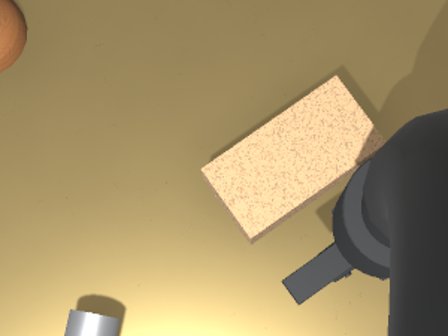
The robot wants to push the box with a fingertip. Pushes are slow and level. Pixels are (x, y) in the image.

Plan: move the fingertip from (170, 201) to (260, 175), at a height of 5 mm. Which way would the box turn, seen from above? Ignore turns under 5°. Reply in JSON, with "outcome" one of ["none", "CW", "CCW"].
{"outcome": "none"}

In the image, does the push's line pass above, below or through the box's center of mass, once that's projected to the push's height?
Through it

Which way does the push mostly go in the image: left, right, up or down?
right
